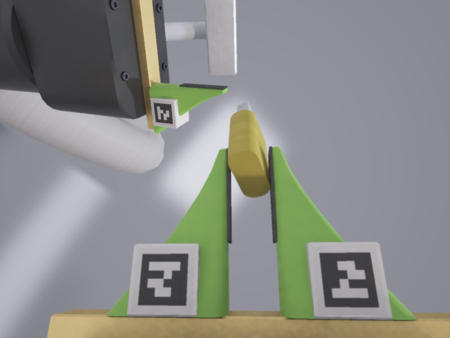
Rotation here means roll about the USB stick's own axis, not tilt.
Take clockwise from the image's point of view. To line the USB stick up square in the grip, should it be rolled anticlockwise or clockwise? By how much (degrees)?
Clockwise, 18 degrees
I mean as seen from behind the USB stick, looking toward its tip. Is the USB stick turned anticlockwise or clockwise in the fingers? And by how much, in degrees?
Anticlockwise, 18 degrees
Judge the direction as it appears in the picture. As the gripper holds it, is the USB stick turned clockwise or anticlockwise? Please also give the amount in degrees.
Anticlockwise, 18 degrees
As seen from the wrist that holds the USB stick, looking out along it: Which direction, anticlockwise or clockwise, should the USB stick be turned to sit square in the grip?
Clockwise
